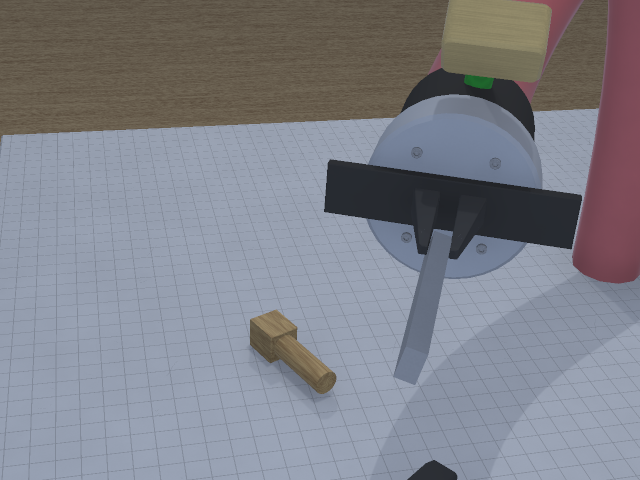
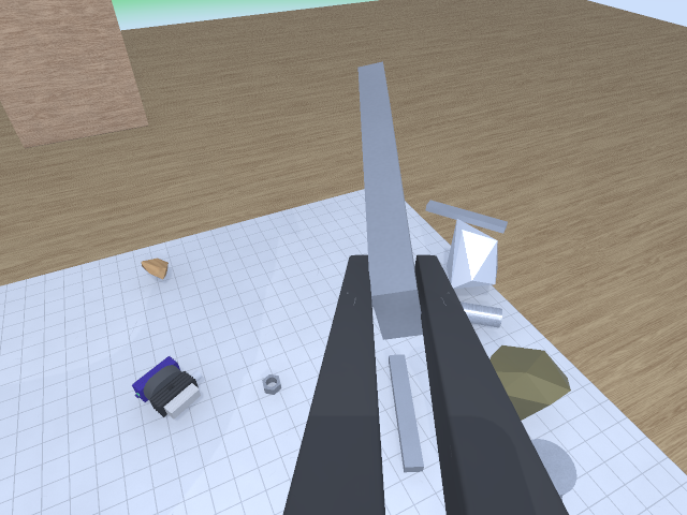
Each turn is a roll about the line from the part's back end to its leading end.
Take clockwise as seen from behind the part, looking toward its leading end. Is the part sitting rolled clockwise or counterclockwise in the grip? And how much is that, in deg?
counterclockwise, 13.0 degrees
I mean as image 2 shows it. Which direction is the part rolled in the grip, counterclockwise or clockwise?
counterclockwise
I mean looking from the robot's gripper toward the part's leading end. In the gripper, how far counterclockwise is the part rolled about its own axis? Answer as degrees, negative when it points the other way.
+13.0
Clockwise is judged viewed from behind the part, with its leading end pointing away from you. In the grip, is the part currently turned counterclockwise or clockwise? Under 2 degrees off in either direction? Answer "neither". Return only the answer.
counterclockwise
